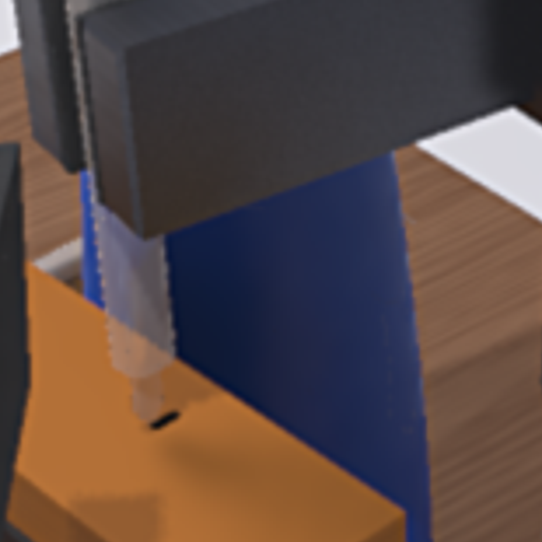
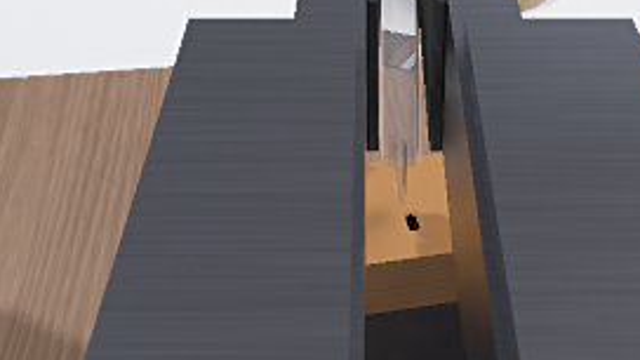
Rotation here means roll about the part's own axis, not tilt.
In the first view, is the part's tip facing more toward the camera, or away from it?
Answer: Away
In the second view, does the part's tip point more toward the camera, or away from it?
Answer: Away
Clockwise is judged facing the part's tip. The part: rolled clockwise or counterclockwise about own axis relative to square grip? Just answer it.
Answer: Clockwise
